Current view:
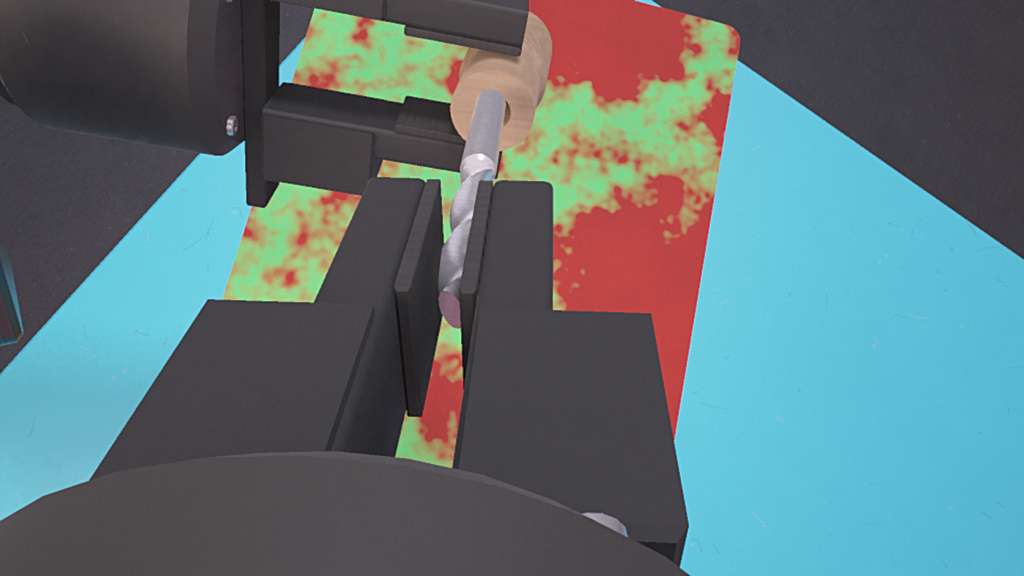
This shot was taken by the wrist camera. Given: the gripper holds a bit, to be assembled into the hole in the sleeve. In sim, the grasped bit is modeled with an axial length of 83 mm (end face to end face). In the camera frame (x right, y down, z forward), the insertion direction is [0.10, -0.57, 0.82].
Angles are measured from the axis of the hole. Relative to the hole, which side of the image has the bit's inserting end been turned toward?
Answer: Left
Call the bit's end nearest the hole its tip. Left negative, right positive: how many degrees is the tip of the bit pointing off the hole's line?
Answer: -3°
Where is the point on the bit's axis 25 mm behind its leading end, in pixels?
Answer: [482, 146]
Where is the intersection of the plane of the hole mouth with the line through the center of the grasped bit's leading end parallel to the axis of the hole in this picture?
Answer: [496, 86]
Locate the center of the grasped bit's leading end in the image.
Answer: [491, 102]
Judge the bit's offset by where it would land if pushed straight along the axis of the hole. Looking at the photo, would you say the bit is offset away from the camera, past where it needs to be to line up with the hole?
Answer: No
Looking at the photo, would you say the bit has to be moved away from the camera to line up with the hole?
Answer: Yes
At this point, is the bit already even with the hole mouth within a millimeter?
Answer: no
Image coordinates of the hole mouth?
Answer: [492, 112]
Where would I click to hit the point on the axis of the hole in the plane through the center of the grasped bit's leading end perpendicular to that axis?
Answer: [486, 129]
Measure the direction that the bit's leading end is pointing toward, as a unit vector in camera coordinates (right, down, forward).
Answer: [0.05, -0.57, 0.82]
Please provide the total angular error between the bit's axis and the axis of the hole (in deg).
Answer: 3
